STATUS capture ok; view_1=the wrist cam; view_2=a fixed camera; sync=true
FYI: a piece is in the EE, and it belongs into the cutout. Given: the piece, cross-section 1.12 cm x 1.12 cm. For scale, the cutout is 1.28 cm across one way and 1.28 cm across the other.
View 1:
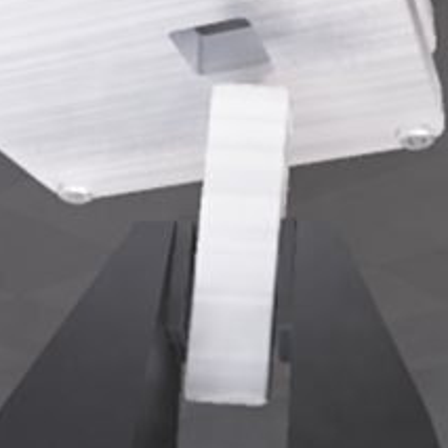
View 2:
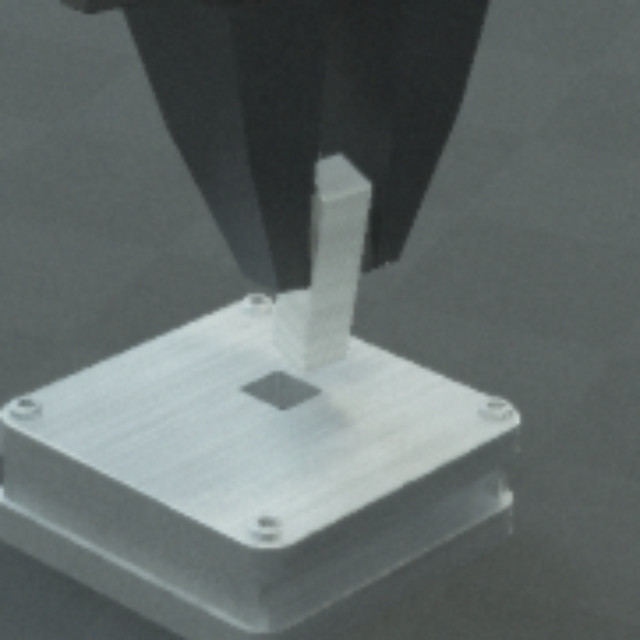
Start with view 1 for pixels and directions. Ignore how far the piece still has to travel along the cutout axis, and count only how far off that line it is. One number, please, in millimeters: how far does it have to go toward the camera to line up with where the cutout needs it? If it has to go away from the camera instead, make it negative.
+1 mm
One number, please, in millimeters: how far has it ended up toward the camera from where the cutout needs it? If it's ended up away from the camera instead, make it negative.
-1 mm
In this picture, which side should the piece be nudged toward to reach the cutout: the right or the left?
It should be nudged toward the left.
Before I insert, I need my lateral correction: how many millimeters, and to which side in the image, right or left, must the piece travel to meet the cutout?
5 mm, left
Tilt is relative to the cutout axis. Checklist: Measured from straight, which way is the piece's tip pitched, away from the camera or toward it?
The tip is pitched 14.4° toward the camera.
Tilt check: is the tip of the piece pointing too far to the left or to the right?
right
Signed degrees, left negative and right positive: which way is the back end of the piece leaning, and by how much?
-4.3°
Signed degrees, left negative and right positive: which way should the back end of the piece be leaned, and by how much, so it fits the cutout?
+4.3°
